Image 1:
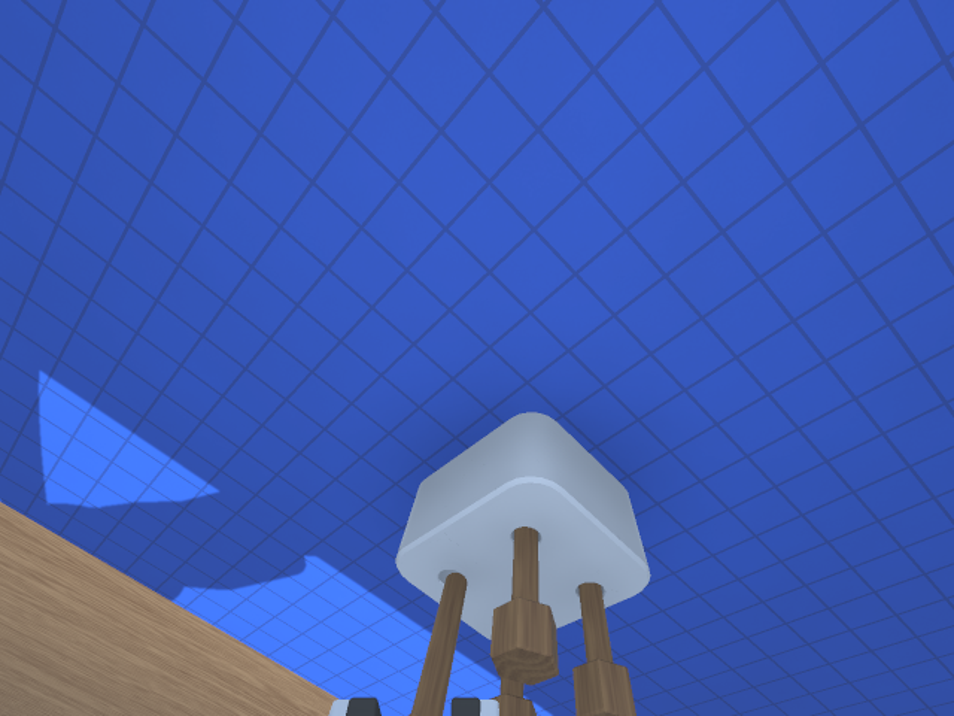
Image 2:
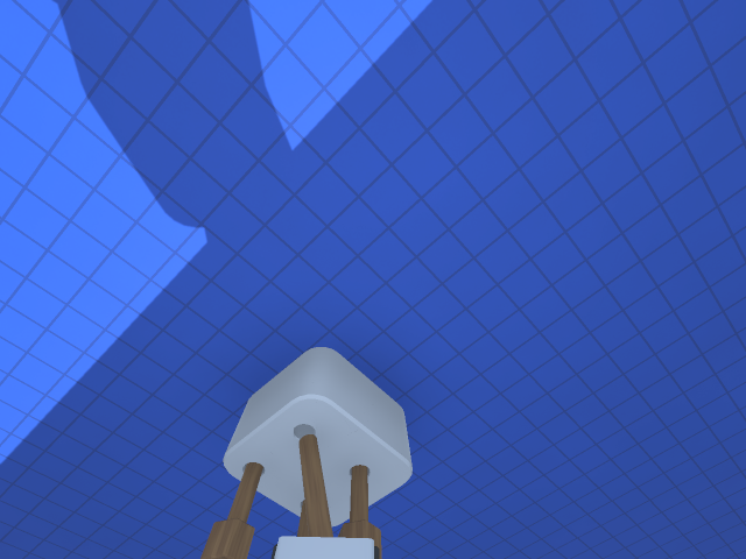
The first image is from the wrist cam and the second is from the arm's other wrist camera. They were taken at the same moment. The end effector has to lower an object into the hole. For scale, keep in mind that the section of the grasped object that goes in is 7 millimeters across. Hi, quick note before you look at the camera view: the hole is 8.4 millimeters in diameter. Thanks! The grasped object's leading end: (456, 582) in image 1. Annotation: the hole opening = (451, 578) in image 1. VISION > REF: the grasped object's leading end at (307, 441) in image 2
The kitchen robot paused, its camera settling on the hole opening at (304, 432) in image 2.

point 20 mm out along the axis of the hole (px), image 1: (438, 649)
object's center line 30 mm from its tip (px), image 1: (435, 677)
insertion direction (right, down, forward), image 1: [0.11, -0.42, 0.90]
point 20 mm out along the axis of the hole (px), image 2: (293, 484)
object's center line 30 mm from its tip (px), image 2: (319, 525)
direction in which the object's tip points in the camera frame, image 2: [-0.31, -0.35, 0.88]
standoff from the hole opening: 2 mm
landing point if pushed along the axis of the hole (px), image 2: (308, 436)
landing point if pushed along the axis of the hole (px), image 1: (457, 576)
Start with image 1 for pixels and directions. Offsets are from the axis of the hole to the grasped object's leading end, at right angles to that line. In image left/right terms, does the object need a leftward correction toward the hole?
Yes
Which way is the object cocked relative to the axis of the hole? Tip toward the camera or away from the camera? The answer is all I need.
away
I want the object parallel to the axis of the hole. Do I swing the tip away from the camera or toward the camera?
toward
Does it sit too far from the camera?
No.
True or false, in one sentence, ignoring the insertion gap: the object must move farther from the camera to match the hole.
True, it must move farther from the camera.
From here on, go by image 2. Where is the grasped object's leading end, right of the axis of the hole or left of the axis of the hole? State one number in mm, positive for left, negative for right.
-2
